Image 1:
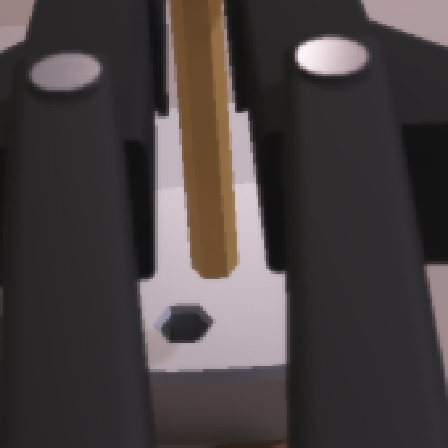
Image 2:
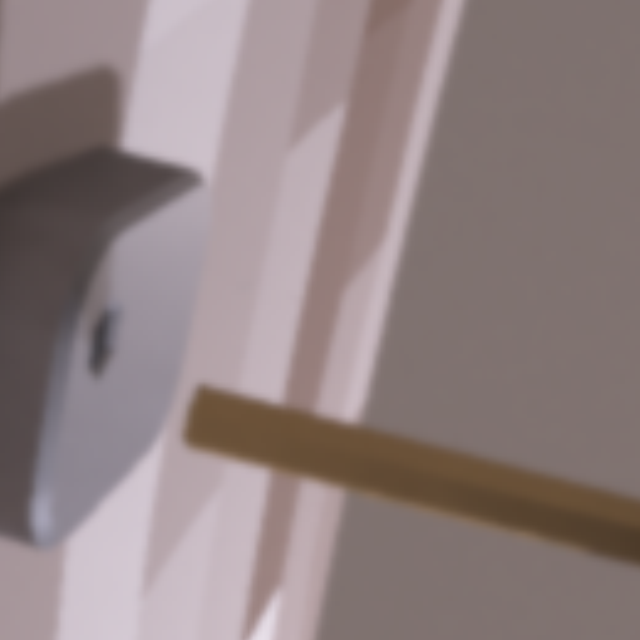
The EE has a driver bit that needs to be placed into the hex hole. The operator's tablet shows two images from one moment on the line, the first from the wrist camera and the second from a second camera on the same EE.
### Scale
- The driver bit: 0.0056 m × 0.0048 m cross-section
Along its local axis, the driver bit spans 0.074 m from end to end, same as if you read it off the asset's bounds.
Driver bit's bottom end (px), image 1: (215, 267)
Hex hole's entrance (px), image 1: (184, 323)
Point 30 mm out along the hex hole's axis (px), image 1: (168, 109)
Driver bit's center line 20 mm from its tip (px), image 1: (204, 119)
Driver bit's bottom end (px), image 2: (191, 415)
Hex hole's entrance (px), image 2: (105, 339)
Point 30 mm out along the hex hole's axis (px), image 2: (466, 440)
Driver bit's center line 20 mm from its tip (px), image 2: (433, 479)
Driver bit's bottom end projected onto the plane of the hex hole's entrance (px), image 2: (95, 388)
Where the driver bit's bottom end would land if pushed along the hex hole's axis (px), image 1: (218, 323)

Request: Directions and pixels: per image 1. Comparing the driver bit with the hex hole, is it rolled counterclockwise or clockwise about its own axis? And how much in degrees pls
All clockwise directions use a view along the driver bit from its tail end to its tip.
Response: 0 deg

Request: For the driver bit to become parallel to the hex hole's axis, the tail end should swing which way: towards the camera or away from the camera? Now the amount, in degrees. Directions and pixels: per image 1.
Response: 1 deg towards

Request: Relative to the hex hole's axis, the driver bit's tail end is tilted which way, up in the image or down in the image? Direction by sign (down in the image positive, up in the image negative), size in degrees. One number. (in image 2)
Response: -1

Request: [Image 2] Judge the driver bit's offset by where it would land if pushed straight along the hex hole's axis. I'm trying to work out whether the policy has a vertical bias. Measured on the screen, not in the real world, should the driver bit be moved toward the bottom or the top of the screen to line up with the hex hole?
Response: Top

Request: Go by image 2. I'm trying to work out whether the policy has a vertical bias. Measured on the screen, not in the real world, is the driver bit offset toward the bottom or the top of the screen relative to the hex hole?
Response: Bottom
